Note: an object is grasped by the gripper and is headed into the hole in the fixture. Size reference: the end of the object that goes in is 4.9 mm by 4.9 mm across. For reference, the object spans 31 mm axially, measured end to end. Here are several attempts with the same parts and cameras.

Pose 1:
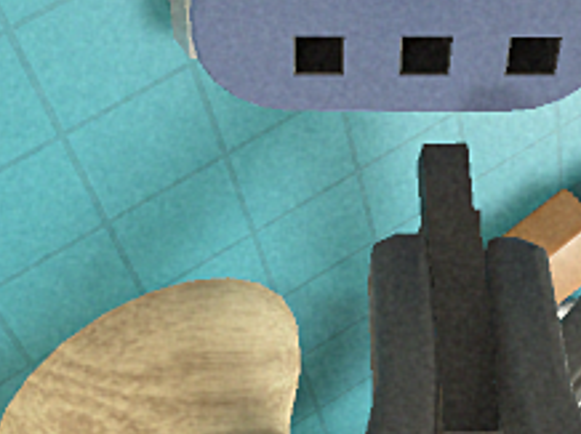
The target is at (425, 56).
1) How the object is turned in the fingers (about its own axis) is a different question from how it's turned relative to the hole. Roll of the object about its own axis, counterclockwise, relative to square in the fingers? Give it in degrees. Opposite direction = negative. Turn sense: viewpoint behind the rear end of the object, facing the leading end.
-1
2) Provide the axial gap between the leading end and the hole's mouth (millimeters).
11.9 mm

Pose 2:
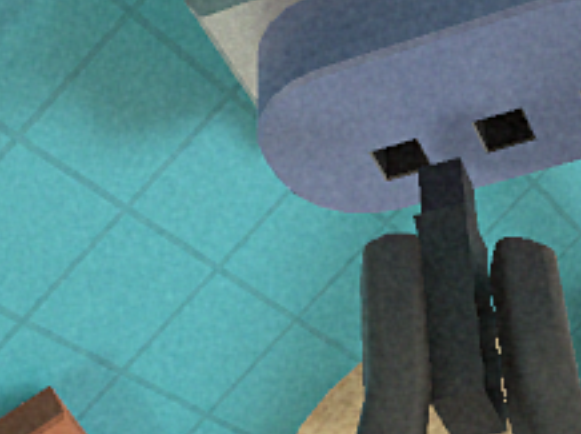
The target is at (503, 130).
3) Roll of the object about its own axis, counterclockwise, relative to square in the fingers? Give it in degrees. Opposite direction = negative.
25
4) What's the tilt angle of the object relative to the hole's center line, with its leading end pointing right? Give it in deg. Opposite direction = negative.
1
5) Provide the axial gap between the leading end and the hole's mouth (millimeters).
4.0 mm

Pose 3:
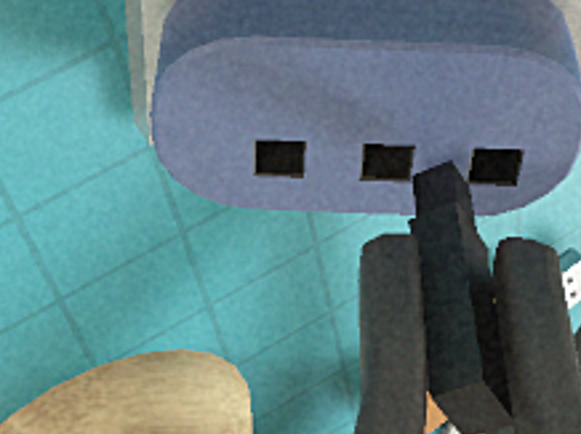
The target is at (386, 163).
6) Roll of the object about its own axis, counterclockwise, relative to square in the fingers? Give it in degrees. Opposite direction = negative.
32
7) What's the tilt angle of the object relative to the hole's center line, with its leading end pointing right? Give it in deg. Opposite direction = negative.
-2
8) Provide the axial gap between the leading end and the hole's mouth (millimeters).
2.1 mm

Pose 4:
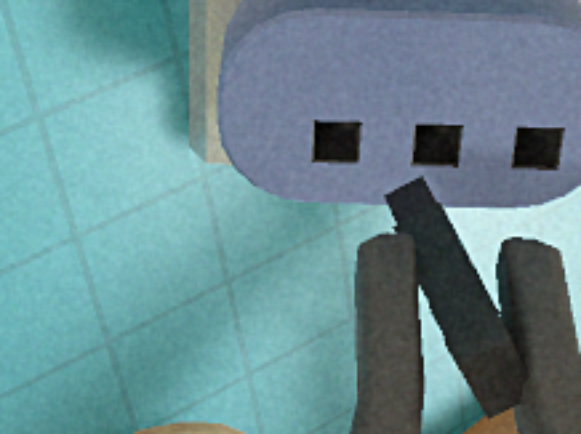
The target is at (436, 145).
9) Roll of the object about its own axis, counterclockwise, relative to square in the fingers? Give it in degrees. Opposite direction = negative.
29
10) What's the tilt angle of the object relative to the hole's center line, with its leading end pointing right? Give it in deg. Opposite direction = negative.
-10
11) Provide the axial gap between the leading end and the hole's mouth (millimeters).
11.7 mm

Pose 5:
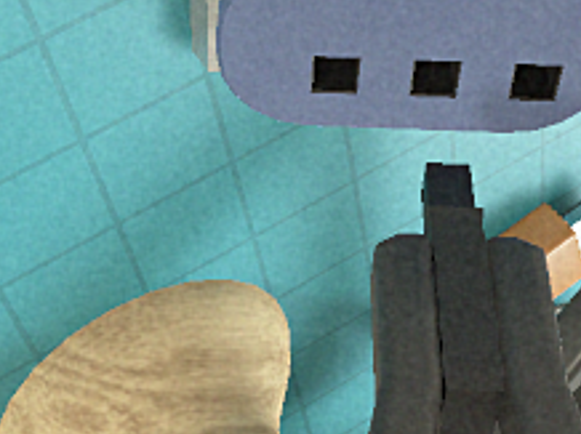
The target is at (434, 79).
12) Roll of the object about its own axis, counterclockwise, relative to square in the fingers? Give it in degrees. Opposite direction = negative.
0
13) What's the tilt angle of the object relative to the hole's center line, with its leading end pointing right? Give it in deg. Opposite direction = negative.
0
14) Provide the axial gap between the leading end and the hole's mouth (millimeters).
16.8 mm

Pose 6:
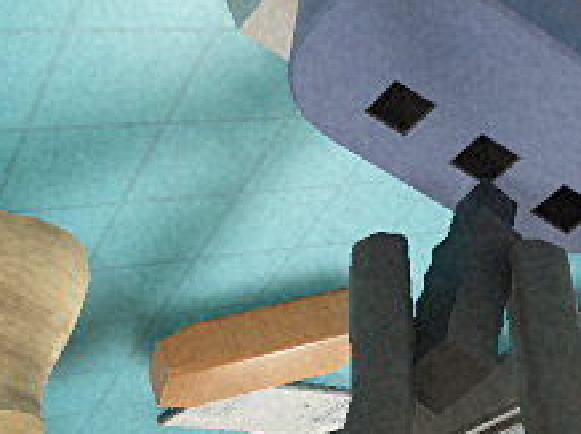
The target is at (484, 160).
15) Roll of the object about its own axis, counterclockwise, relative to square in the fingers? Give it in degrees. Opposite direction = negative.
-33
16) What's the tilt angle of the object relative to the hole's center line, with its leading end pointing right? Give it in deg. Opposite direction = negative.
9
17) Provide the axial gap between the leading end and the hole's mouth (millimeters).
4.2 mm

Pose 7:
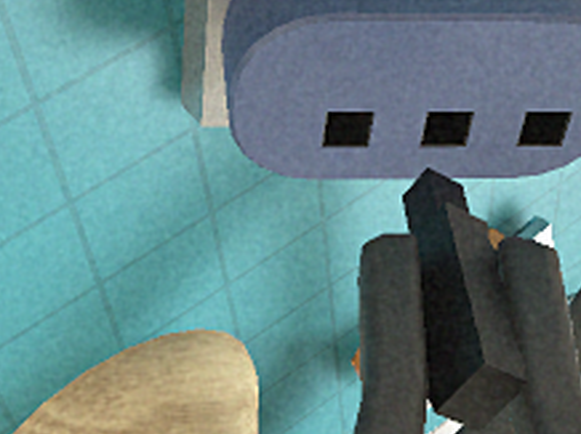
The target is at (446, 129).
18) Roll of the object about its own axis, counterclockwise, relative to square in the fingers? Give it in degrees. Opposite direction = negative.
-31
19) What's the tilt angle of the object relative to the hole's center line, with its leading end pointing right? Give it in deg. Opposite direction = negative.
0
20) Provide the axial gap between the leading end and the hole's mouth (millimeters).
11.8 mm

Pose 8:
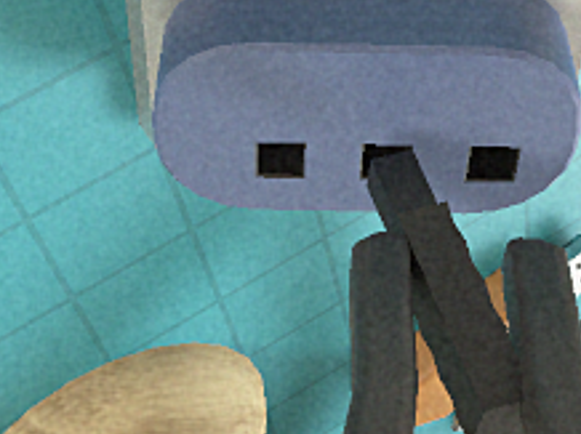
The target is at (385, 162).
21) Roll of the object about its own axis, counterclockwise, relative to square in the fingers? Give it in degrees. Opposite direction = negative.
-2
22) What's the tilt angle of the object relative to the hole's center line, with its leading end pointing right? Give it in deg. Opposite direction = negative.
-18
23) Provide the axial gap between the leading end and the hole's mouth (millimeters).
4.4 mm
